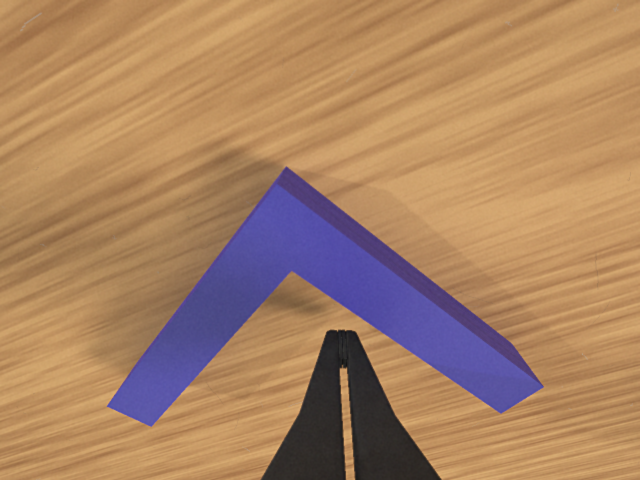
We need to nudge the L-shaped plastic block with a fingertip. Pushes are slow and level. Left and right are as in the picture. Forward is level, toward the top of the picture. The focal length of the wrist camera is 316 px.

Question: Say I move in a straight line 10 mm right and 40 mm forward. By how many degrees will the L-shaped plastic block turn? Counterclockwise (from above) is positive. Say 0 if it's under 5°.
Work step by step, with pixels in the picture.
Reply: The push goes from (341, 334) to (368, 255).
In the picture, it goes mostly up.
The center of mass is at (309, 311).
The push's line passes right of the center of mass.
Pushing up, right of the center of mass, turns it counterclockwise.
Answer: 13
